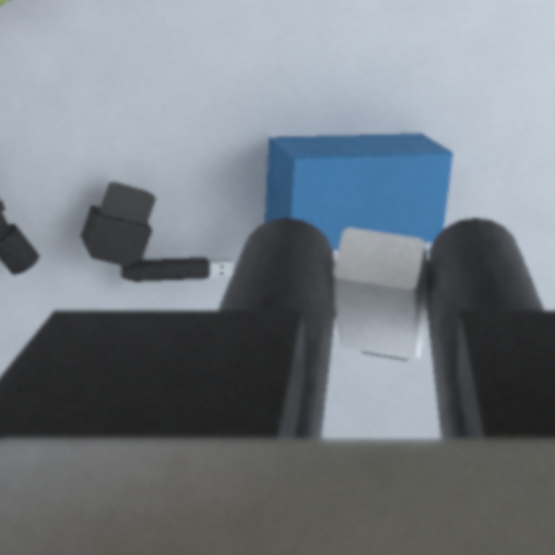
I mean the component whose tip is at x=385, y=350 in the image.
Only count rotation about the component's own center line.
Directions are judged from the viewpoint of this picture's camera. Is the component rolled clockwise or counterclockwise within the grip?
Clockwise
